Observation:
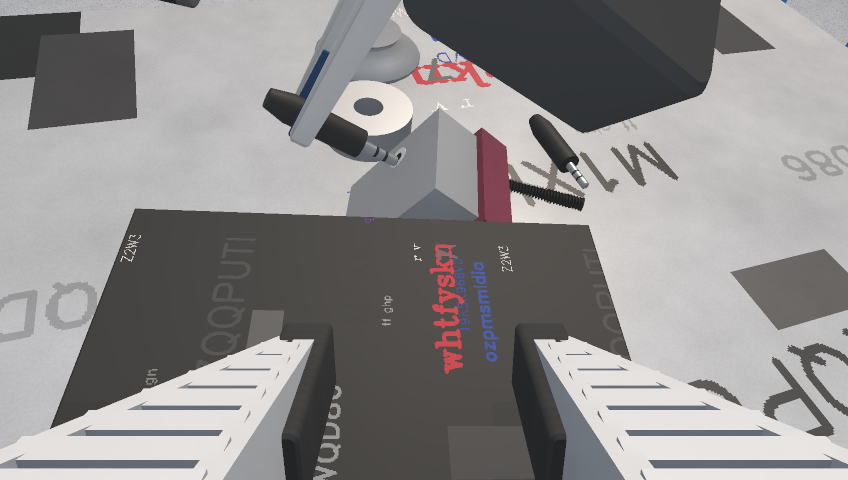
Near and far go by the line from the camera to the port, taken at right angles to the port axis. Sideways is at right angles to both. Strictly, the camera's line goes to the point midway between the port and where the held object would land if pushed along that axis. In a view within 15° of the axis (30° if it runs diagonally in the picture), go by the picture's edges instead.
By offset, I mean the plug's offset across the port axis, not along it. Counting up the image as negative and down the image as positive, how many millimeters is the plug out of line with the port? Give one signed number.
+2 mm

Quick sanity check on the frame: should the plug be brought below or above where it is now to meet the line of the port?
Above

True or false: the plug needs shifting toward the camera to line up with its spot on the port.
False

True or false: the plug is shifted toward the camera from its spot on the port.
True

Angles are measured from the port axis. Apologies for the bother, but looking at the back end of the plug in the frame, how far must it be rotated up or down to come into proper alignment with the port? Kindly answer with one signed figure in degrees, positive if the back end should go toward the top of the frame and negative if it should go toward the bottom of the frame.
+7°

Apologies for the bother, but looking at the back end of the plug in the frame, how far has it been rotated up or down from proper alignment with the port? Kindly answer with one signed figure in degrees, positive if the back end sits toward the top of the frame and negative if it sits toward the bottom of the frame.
-7°

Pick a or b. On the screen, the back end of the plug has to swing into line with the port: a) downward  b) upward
b
